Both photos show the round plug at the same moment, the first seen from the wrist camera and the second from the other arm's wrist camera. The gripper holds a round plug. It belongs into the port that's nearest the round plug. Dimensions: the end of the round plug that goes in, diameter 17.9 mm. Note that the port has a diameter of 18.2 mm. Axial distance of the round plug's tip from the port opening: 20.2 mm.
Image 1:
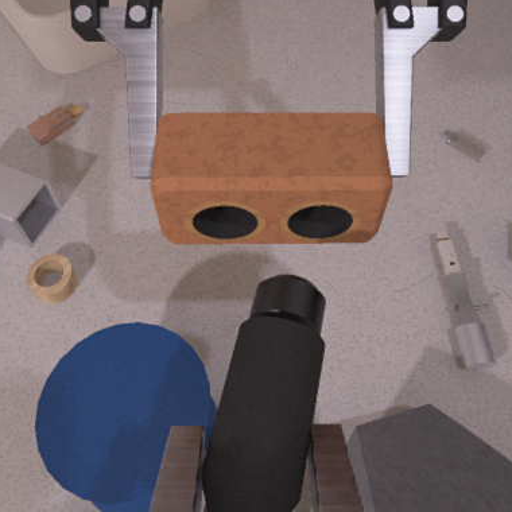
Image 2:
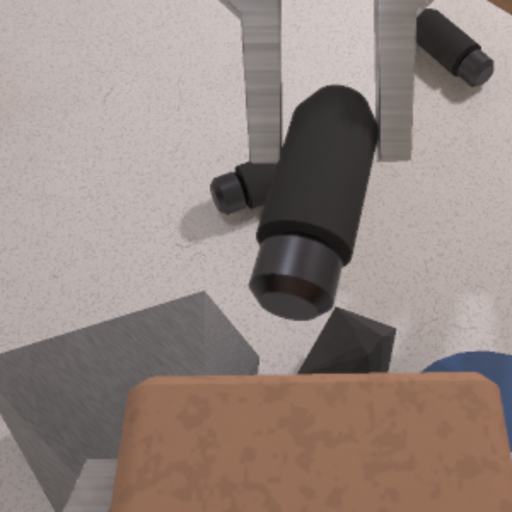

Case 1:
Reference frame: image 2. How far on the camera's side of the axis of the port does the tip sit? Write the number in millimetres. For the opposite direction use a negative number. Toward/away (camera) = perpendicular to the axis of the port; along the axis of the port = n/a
2.4
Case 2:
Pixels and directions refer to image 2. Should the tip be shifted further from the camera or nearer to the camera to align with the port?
Further
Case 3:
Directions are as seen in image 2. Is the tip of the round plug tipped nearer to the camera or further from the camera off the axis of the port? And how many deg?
Further, 5°
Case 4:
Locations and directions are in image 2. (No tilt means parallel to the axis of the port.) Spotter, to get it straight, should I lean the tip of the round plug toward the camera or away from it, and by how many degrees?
Toward the camera, 5°
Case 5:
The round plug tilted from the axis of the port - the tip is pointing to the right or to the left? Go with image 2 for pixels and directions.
Left
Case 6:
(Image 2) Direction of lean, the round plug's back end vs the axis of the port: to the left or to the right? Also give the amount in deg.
Right, 13°
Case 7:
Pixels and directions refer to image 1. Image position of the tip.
(292, 287)
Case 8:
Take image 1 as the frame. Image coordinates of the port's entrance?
(320, 222)
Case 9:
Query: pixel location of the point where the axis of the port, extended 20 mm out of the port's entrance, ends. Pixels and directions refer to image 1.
(325, 289)
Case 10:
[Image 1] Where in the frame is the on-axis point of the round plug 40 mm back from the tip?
(257, 451)
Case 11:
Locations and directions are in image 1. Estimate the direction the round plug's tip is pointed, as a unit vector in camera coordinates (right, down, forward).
[0.21, -0.75, 0.62]
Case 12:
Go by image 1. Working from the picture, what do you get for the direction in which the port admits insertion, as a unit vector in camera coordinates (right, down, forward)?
[-0.01, -0.81, 0.58]
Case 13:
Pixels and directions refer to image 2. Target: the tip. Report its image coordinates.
(287, 307)
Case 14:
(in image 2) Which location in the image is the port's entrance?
(241, 410)
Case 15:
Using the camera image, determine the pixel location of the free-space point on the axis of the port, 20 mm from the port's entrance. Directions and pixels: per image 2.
(246, 312)
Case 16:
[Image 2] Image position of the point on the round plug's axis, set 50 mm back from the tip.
(337, 116)
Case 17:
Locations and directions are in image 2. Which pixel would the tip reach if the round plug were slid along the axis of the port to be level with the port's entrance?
(286, 406)
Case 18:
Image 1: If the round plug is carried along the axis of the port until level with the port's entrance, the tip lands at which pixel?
(289, 219)
